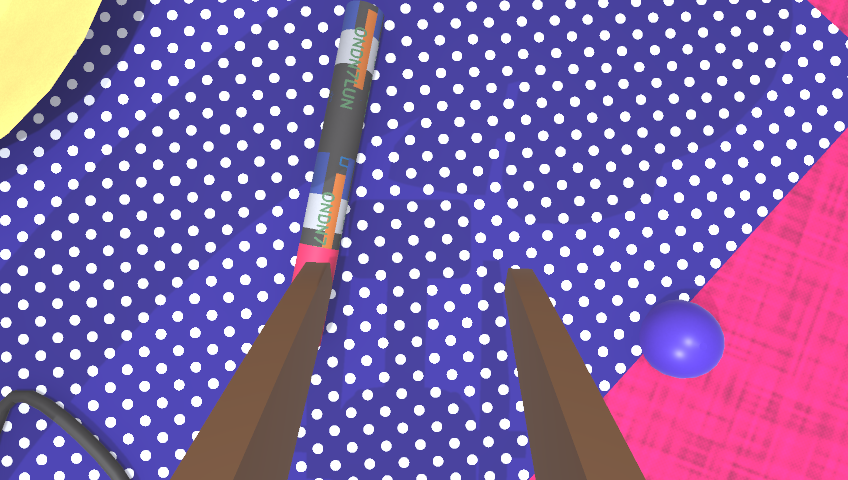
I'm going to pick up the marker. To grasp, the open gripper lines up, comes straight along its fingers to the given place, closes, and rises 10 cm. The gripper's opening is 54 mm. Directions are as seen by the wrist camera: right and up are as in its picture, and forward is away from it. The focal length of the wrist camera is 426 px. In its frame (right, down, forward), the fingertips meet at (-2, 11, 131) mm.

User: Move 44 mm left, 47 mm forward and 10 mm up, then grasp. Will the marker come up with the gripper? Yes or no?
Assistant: Yes

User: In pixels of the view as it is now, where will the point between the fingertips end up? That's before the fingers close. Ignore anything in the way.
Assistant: (314, 241)

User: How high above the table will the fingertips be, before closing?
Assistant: 6 mm
